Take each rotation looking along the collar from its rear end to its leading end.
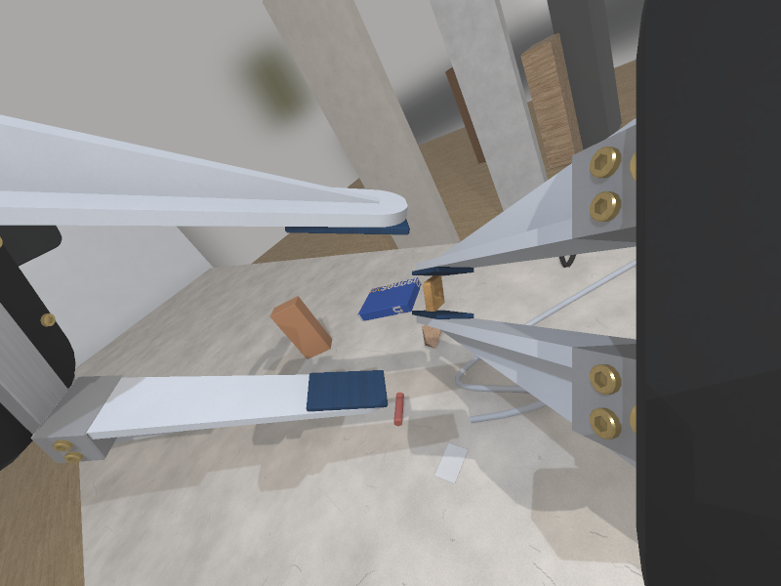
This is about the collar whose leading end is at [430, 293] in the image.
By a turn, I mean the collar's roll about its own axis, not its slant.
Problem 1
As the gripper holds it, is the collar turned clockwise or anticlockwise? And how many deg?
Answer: anticlockwise, 18 degrees
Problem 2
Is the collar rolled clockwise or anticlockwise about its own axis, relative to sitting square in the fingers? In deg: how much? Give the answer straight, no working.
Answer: anticlockwise, 18 degrees
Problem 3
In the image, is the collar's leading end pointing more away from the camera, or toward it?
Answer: away
